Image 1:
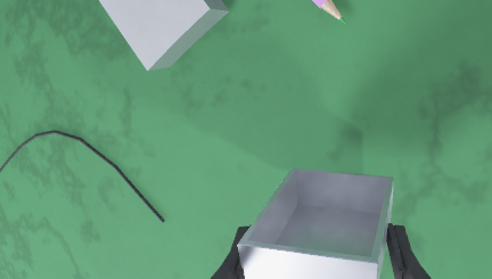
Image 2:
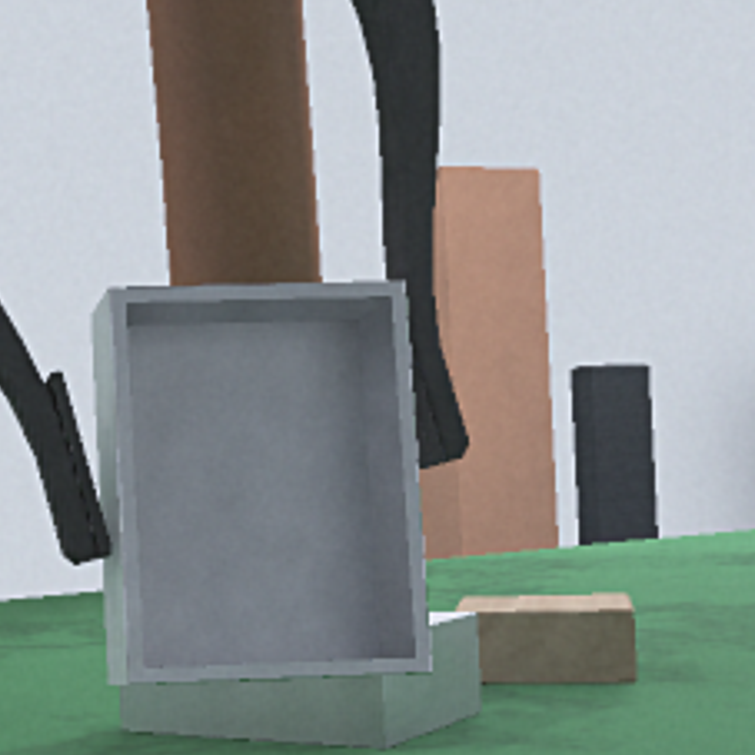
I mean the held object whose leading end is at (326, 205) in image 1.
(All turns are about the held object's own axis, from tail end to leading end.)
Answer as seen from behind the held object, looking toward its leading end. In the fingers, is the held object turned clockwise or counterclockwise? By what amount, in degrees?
13° counterclockwise

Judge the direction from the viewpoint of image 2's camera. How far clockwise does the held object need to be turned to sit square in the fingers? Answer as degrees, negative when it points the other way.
-13
